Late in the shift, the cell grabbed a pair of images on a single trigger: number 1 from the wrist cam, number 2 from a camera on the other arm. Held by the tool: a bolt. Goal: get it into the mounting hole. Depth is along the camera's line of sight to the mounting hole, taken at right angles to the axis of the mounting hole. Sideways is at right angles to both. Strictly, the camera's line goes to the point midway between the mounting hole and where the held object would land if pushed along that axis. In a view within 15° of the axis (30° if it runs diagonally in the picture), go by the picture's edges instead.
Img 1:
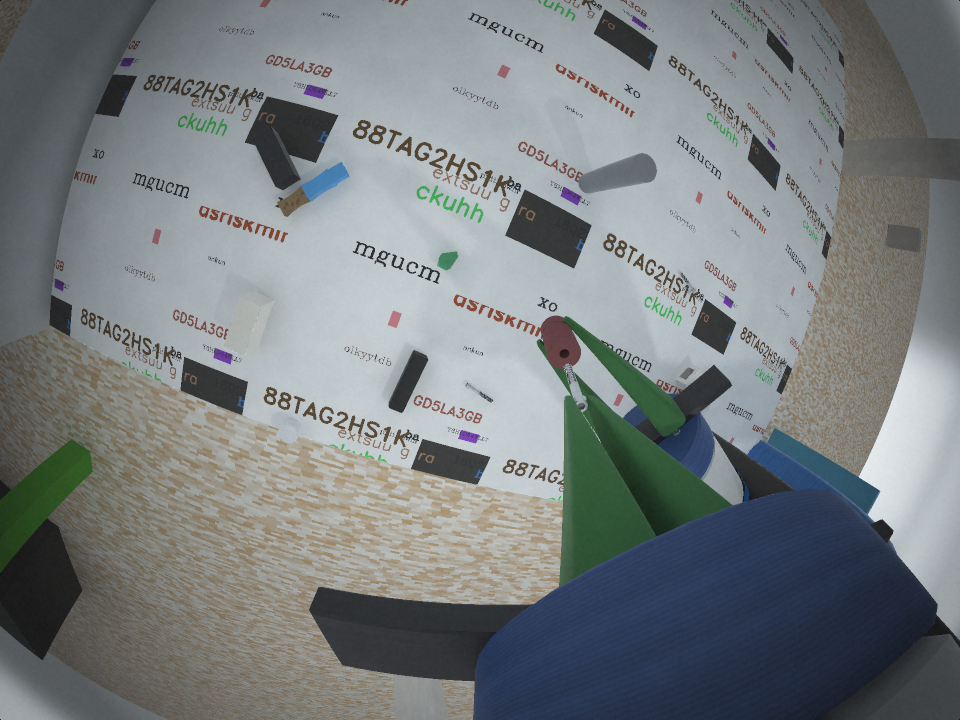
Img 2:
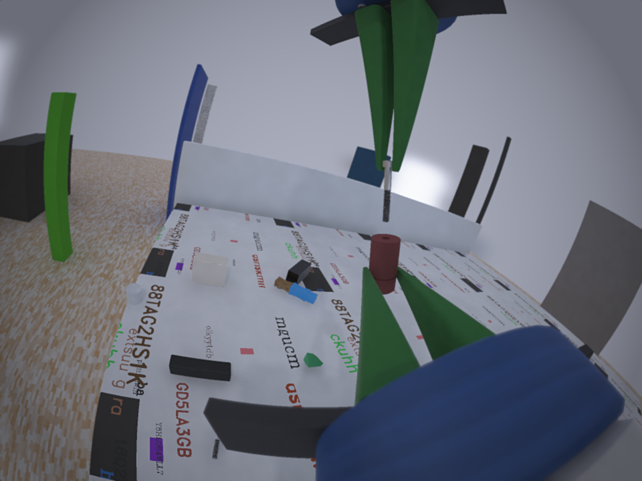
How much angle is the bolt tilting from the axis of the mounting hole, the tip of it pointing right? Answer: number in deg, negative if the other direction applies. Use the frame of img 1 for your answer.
0
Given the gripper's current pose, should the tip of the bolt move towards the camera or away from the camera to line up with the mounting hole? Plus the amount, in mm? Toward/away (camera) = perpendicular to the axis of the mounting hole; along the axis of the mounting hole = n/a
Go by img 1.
1.9 mm towards
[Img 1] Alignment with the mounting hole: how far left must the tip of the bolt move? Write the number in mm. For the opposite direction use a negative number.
-0.7
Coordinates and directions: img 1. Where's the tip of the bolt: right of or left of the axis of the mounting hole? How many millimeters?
0.7 mm left
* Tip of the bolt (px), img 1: (567, 367)
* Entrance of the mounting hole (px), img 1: (564, 353)
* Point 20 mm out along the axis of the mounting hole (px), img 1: (571, 374)
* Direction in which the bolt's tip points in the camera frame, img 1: [0.04, -0.45, 0.89]
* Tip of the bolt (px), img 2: (385, 221)
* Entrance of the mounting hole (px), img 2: (386, 238)
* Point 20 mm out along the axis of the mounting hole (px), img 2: (388, 202)
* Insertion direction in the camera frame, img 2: [0.00, 0.95, 0.32]
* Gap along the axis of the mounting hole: 9.8 mm
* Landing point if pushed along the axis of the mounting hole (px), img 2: (384, 239)
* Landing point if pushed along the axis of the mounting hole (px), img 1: (564, 357)
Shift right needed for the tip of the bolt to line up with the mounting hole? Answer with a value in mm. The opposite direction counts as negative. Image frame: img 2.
+0.9
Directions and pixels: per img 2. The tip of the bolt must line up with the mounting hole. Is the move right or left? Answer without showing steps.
Right
